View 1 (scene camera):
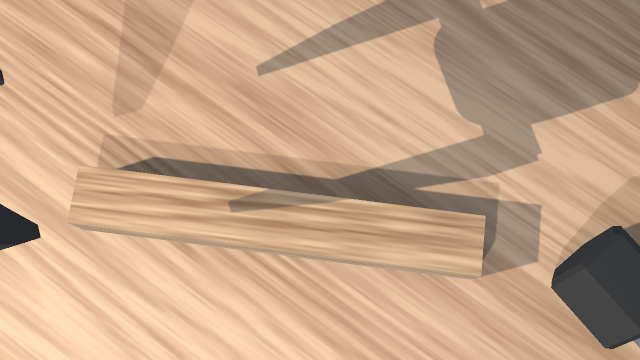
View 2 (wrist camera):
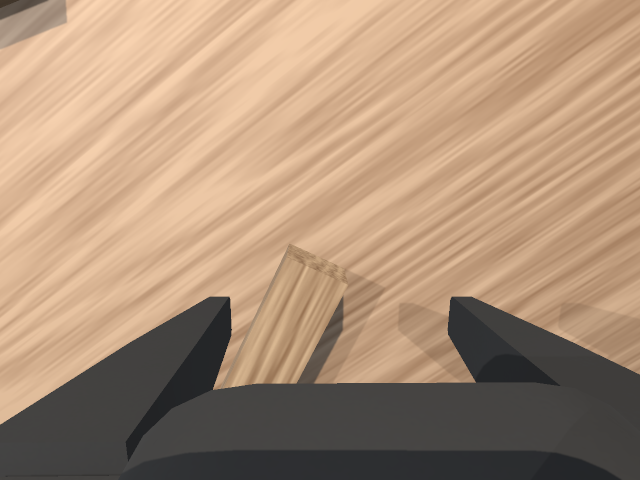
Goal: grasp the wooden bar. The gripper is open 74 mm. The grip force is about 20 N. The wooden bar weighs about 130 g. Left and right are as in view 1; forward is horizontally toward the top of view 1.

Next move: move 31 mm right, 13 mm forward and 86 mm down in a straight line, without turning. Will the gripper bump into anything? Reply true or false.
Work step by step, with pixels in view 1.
Path of the gripper's tip: [7, 157] to [125, 171]
Height above the table: 93 mm to 7 mm
After 72 mm, a finger hits the wooden bar at [128, 225].
Answer: true
